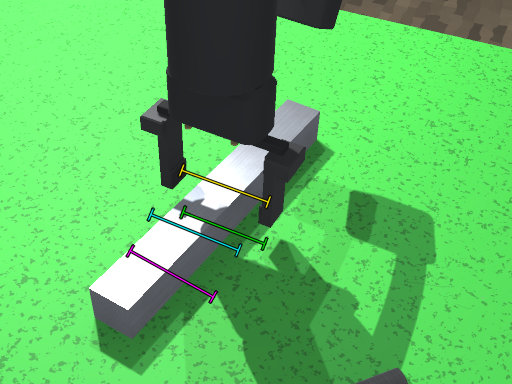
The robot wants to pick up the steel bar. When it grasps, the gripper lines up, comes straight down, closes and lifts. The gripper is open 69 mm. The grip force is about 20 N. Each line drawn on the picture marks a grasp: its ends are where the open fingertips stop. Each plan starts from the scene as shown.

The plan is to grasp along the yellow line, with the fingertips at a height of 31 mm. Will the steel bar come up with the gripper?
No.

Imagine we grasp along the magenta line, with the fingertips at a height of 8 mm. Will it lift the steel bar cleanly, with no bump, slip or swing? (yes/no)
no
